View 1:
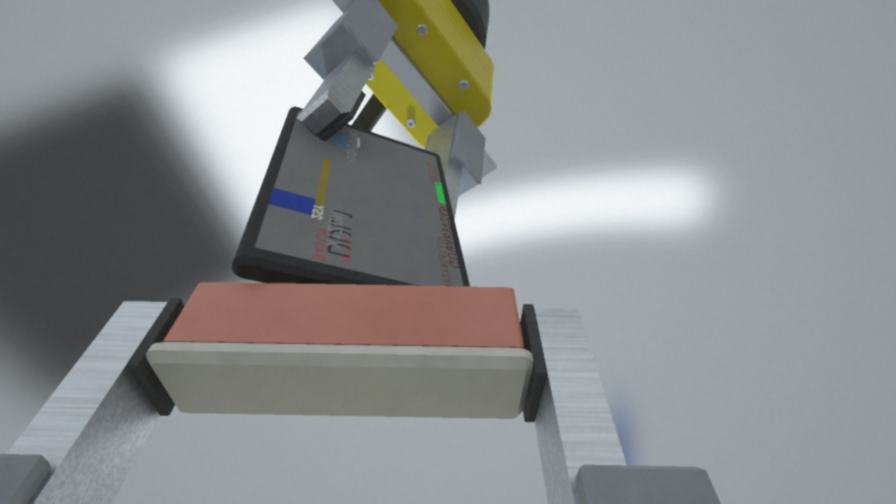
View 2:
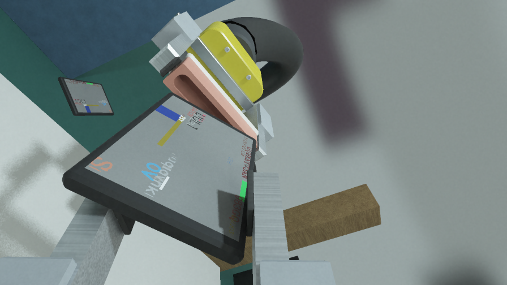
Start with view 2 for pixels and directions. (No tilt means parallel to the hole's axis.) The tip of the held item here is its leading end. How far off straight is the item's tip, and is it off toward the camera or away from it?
4°, away from the camera
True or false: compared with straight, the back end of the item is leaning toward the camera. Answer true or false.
true
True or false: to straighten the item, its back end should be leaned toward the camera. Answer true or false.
false
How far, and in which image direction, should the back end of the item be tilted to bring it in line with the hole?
6° to the right
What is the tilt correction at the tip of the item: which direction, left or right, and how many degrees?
Left, 6°
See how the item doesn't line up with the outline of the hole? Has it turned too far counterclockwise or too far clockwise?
counterclockwise
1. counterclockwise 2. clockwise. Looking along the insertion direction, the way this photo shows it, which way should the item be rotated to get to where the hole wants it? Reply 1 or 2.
2
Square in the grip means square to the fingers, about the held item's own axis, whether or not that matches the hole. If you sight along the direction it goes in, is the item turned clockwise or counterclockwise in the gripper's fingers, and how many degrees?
Clockwise, 29 degrees
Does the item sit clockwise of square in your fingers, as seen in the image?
Yes
